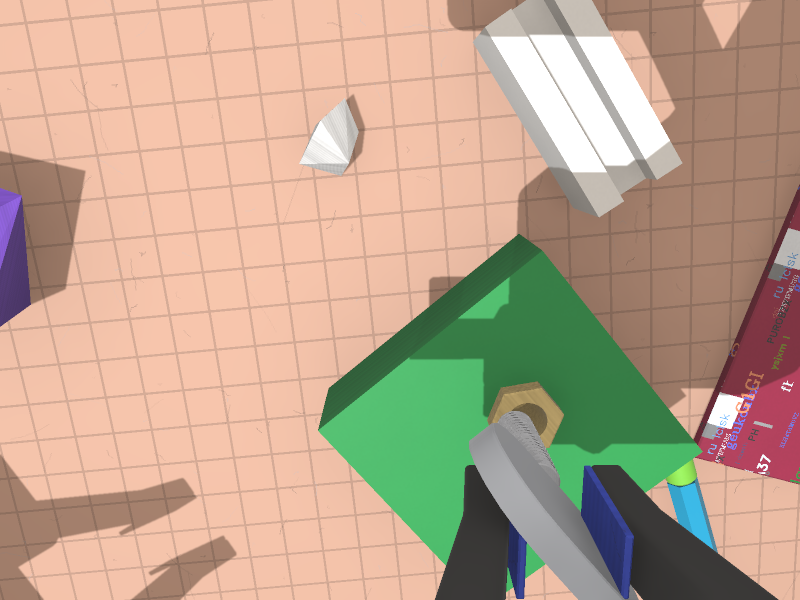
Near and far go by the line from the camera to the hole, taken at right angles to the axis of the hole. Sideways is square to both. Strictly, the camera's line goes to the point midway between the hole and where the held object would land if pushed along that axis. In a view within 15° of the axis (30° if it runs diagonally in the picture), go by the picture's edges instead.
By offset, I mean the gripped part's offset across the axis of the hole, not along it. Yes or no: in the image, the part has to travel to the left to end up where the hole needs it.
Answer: No
